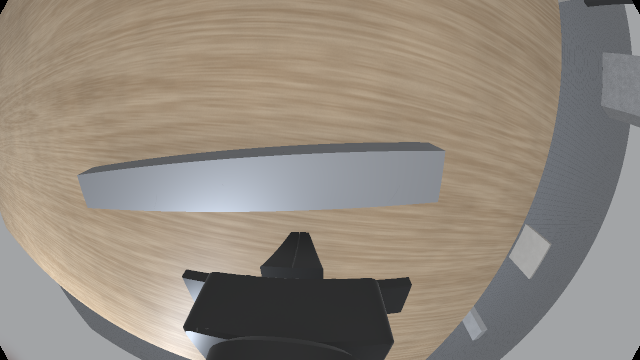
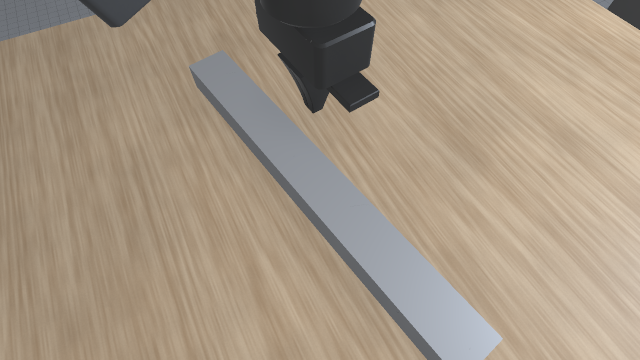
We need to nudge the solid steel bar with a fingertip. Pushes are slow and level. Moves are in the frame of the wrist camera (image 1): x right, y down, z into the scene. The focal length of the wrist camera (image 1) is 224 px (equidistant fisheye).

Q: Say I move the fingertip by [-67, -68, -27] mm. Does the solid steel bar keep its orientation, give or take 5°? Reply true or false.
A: false

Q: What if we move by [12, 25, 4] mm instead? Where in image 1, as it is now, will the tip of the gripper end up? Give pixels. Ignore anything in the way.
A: [319, 271]
